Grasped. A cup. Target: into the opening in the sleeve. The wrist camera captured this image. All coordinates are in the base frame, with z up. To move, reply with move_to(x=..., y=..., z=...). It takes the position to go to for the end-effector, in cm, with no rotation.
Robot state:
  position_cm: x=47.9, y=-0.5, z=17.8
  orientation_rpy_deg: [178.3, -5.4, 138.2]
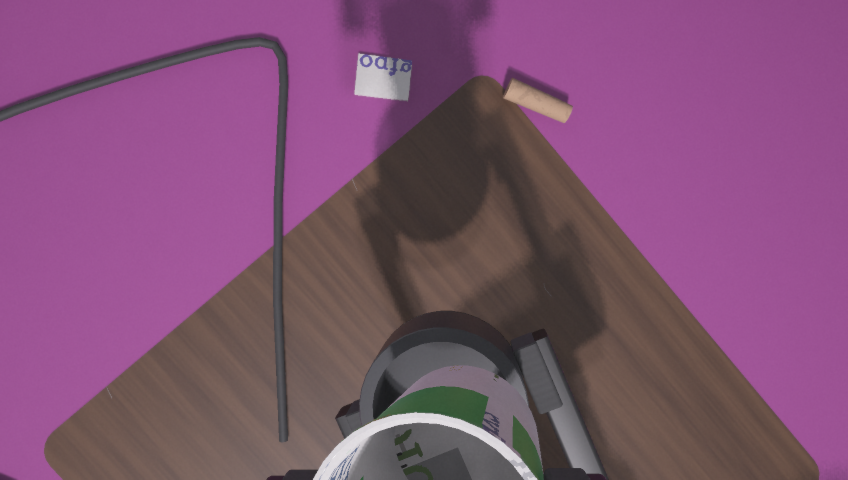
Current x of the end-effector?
47.9
